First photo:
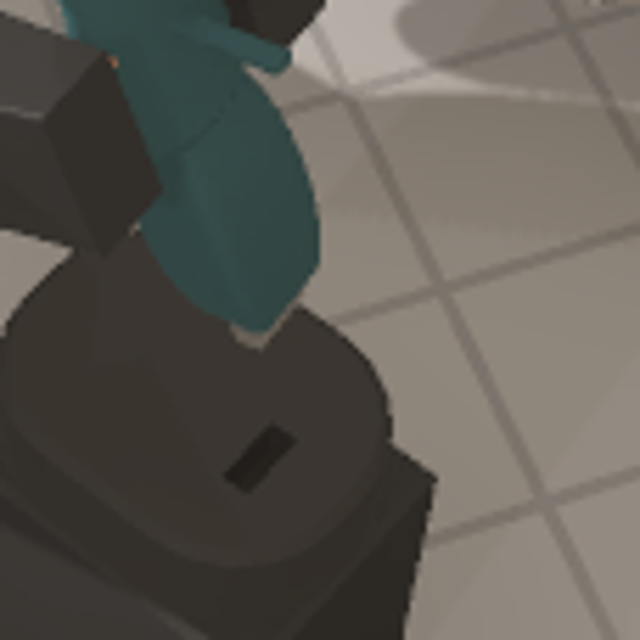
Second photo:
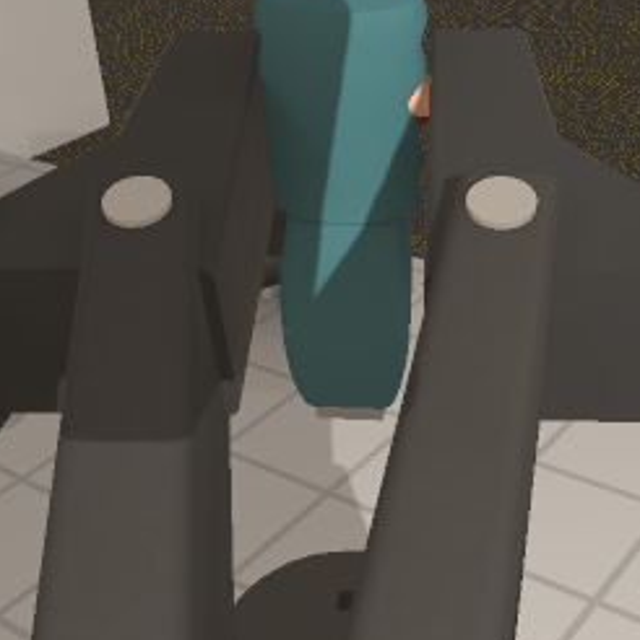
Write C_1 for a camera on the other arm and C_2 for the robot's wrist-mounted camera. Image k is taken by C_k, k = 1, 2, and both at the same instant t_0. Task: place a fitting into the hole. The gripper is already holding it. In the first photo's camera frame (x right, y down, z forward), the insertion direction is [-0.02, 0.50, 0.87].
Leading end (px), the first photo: (272, 317)
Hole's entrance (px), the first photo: (259, 458)
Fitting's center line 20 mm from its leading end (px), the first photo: (212, 172)
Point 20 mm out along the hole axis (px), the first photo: (269, 351)
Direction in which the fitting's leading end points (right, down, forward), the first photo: [0.26, 0.57, 0.78]
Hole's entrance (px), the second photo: (371, 601)
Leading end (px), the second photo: (351, 410)
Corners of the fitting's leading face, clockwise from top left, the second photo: (318, 400), (385, 402), (384, 421), (316, 418)
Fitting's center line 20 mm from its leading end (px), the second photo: (347, 271)
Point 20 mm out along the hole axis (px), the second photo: (355, 454)
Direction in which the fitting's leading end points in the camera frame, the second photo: [0.00, 0.74, 0.67]
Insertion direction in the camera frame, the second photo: [0.08, 0.90, 0.42]
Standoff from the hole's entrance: 26 mm
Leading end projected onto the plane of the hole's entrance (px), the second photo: (371, 601)
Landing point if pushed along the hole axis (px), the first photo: (259, 458)
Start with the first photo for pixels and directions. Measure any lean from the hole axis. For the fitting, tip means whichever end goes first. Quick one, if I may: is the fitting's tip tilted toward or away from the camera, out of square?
Toward
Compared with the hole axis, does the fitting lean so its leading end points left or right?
Right
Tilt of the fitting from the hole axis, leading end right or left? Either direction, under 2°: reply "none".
Right
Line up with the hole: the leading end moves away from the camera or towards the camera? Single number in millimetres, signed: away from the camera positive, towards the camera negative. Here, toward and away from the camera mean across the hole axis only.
0
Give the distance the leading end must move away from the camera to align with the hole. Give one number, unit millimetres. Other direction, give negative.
0
